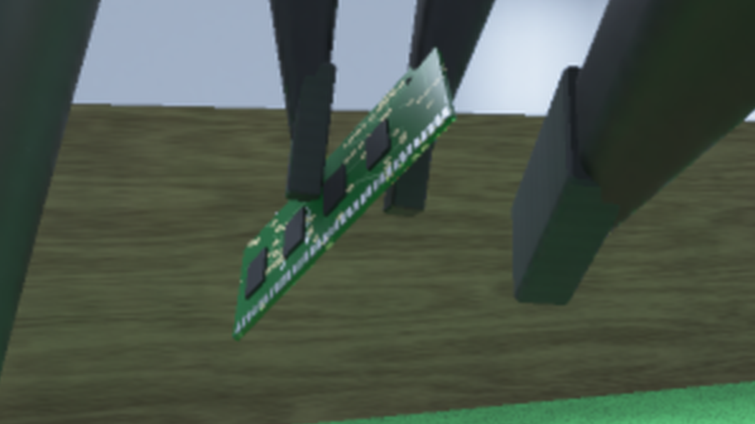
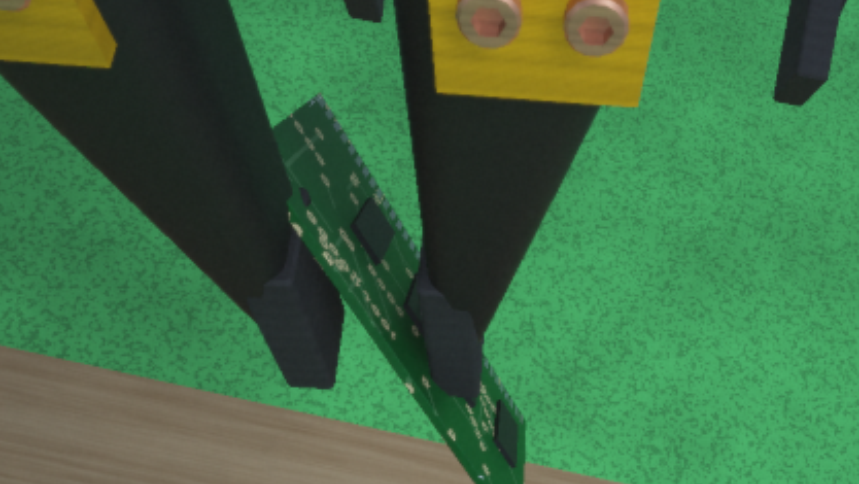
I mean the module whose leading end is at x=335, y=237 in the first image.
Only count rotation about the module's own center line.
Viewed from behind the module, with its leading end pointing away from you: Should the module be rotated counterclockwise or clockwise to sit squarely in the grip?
clockwise

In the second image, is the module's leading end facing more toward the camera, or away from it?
away

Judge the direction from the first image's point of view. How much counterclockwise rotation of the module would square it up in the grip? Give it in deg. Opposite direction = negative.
32

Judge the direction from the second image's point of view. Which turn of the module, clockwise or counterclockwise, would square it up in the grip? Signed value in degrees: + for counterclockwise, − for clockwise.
-32

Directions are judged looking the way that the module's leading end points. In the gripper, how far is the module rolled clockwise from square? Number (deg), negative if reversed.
-32
